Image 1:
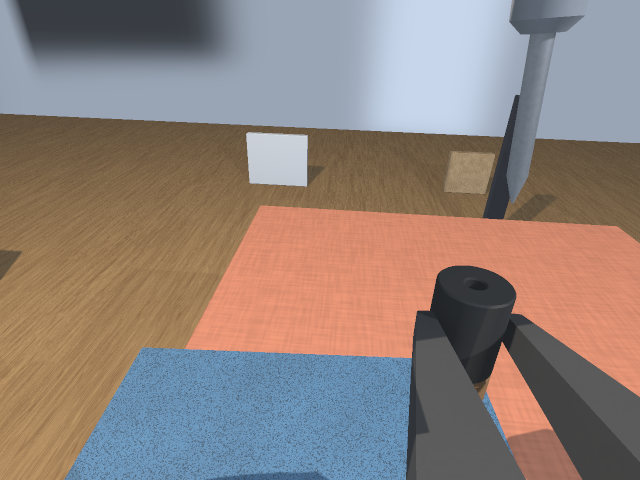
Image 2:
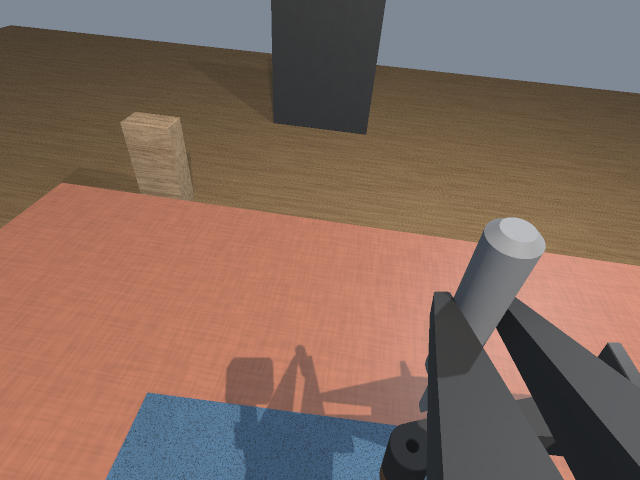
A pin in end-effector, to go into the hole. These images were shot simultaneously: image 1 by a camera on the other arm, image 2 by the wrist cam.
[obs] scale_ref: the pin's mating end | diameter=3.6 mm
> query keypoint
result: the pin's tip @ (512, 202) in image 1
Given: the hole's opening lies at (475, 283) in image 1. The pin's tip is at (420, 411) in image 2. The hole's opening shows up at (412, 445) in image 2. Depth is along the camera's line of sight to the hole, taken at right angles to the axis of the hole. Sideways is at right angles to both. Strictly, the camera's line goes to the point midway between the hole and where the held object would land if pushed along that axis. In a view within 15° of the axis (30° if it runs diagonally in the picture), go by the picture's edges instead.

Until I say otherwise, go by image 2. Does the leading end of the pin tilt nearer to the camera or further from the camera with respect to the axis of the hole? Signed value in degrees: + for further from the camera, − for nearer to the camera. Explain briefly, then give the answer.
If it were straight, the pin would be seen about 30° from end-on
It's seen about 25° from end-on
Its rear end leans 30 - 25 = 5° nearer to the camera, so its leading end points further from the camera
=> 5
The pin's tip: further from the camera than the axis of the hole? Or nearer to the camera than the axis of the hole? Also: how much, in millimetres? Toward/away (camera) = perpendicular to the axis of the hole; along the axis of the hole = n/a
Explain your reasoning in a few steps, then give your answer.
Image 2: leading end at (420, 411), hole at (412, 445)
Image 1: leading end at (512, 202), hole at (475, 283)
Let g be the gap along the axis, d the offset away from image 2's camera, and s the offset to the right in image 2
s ≈ -1.4 mm
In image 2 it looks 10.5 mm out along the axis: 0.43 g + 0.9 d + 0.01 s = 10.5
In image 1 it looks 17.0 mm out along the axis: 0.86 g + 0.01 d - 0.5 s = 17.0
Solving: g = 18.9 mm, d = 2.6 mm
=> further, 2.6 mm
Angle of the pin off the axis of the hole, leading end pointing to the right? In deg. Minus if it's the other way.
-3
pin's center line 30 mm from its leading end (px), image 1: (544, 25)
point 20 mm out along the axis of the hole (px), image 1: (498, 196)
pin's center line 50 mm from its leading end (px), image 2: (464, 330)
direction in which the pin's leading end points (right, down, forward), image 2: [-0.02, 0.71, 0.71]
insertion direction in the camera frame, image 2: [-0.02, 0.77, 0.63]
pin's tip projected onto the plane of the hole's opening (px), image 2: (411, 437)
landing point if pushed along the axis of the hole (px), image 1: (489, 284)
